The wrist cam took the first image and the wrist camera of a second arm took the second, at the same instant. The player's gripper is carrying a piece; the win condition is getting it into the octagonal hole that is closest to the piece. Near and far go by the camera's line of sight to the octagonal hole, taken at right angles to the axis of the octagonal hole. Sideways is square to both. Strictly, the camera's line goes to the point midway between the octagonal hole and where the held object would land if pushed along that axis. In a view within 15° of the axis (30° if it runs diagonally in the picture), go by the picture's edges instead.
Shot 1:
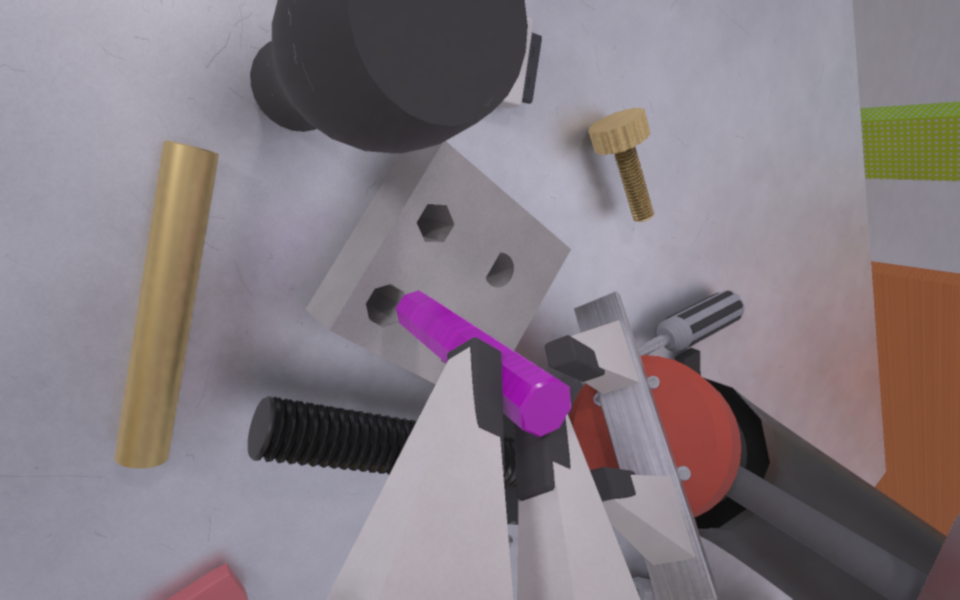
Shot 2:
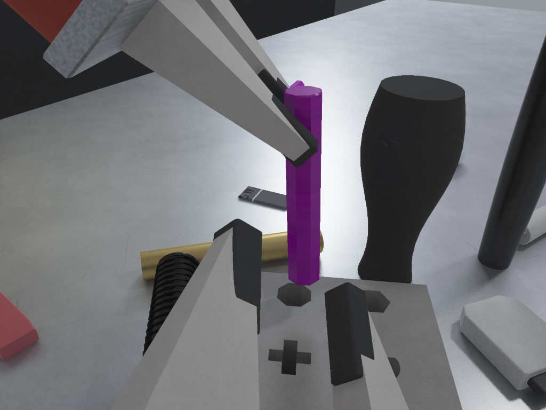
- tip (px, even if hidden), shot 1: (414, 309)
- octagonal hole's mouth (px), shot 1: (386, 305)
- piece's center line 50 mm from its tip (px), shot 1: (494, 369)
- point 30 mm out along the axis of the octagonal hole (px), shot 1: (429, 330)
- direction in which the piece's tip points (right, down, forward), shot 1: [-0.46, -0.25, 0.85]
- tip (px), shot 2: (303, 276)
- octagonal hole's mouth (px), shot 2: (294, 294)
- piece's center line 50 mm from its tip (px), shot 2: (303, 153)
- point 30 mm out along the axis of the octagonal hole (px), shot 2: (298, 232)
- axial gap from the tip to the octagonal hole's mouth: 12.0 mm
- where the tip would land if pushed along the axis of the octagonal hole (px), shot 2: (302, 299)
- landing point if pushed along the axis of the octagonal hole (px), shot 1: (398, 301)

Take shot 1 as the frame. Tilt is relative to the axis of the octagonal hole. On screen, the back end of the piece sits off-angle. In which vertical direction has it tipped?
Down

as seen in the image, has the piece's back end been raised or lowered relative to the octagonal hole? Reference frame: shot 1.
it's been lowered.

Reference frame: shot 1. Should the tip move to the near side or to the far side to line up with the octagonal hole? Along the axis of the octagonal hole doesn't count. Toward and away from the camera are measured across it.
near side

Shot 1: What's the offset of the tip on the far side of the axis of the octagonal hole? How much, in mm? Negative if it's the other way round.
2.8

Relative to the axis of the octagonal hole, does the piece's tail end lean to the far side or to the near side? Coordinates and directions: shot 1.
near side

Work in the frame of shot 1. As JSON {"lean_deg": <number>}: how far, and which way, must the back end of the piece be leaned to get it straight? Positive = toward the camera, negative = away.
{"lean_deg": -2}
